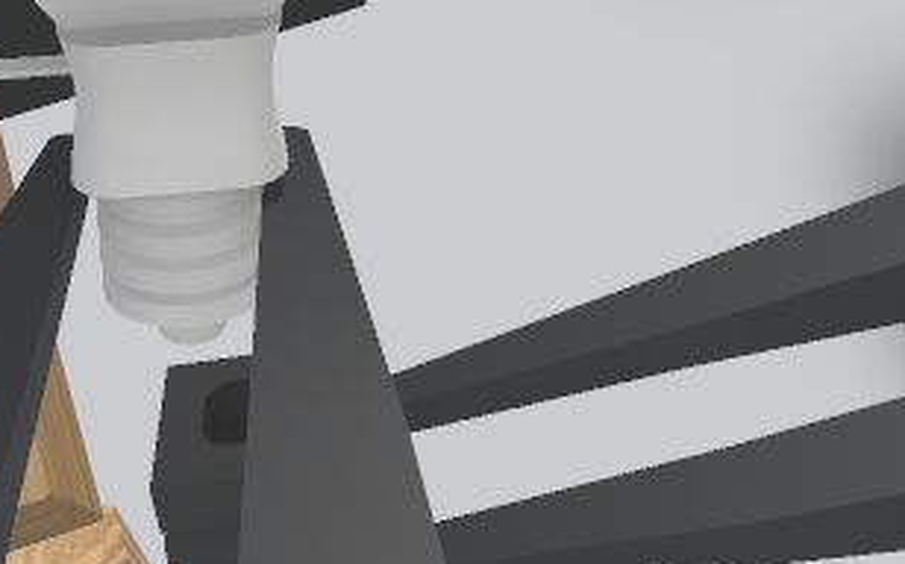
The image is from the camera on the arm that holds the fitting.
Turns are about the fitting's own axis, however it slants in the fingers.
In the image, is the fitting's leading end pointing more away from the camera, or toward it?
away
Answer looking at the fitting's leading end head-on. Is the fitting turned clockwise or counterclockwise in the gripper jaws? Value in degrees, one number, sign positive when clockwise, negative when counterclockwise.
6.1
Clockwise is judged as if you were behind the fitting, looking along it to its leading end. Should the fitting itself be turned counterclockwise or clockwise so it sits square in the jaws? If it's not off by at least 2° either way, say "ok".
clockwise
